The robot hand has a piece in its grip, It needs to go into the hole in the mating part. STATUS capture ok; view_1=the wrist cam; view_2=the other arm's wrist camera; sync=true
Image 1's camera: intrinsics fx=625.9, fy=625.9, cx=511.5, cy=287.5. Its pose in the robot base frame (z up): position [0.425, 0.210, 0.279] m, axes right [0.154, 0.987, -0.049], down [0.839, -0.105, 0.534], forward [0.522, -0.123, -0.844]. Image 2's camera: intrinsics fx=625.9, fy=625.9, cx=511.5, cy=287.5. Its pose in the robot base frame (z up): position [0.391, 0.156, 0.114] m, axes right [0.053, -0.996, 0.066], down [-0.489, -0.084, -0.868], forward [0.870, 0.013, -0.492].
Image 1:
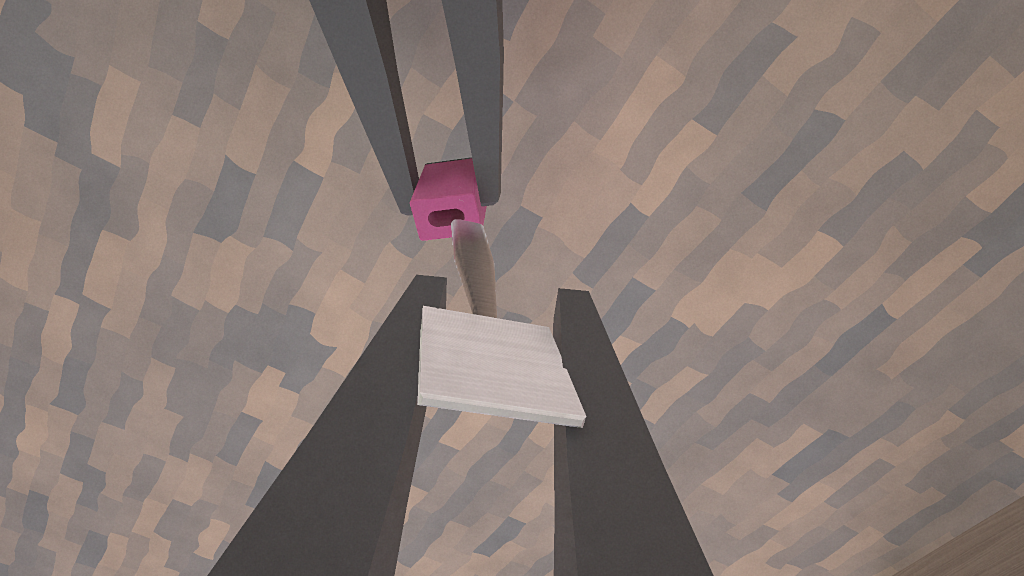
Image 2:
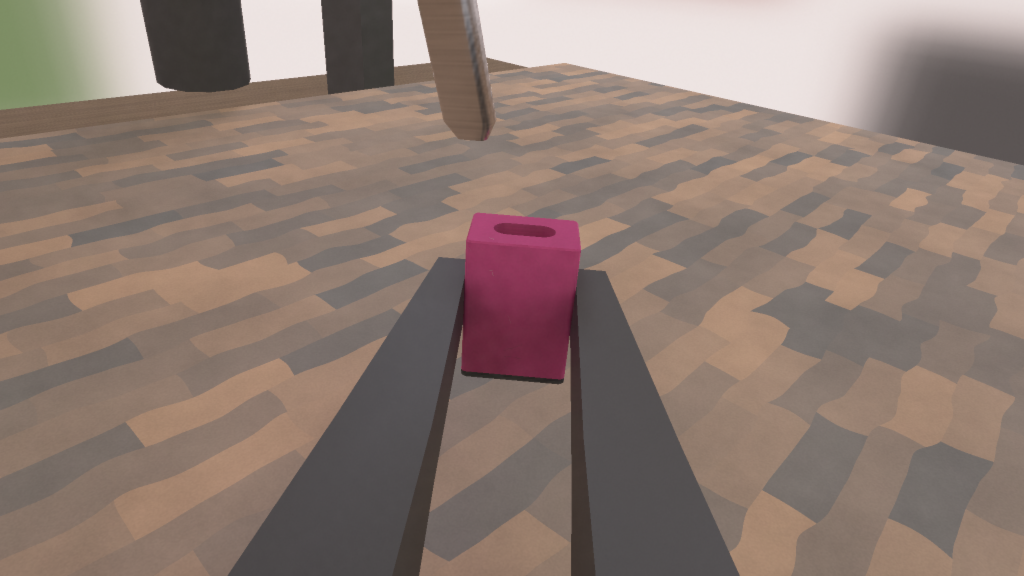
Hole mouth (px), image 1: (446, 217)
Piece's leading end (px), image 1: (467, 224)
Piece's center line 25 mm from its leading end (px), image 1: (470, 244)
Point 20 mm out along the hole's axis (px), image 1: (439, 242)
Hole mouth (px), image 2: (524, 230)
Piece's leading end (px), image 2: (472, 137)
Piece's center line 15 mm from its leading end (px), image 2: (459, 67)
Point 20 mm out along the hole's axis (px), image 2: (531, 147)
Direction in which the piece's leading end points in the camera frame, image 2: [0.14, 0.77, 0.62]
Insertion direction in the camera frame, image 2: [-0.07, 0.88, 0.46]
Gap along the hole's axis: 23.3 mm
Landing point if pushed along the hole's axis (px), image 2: (468, 238)
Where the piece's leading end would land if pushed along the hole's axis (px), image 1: (473, 196)
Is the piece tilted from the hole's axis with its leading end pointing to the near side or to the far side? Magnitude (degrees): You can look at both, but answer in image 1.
15° to the far side
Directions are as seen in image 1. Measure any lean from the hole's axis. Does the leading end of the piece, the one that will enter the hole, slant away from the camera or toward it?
away
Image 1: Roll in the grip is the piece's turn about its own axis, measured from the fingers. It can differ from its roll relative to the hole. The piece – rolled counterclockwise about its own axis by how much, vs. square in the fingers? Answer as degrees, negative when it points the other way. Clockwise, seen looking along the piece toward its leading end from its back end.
-8
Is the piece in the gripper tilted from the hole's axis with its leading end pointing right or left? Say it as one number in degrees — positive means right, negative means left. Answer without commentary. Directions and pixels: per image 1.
-5
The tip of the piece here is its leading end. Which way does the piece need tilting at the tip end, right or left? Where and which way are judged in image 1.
Right
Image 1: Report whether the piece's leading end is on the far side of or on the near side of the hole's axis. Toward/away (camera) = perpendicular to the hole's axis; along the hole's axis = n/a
Near side
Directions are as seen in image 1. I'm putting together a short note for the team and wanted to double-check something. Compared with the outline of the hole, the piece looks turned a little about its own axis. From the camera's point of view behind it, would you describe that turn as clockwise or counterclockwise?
Clockwise
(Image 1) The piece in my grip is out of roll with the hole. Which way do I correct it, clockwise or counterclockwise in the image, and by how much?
Counterclockwise, by 23°.
